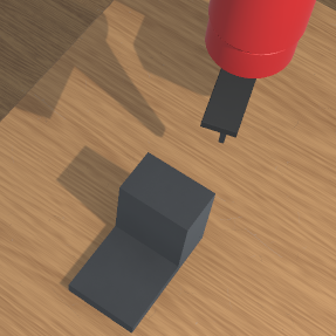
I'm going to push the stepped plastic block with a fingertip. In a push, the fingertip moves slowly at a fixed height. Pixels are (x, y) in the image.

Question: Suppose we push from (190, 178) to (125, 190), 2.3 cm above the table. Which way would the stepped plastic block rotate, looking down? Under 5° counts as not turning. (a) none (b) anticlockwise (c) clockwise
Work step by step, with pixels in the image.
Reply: In the image, it goes mostly left.
The center of mass is at (154, 227). Projected to the push's height, it's at (153, 231).
The push's line passes above the center of mass.
Pushing left, above the center of mass, turns it counterclockwise.
Answer: b
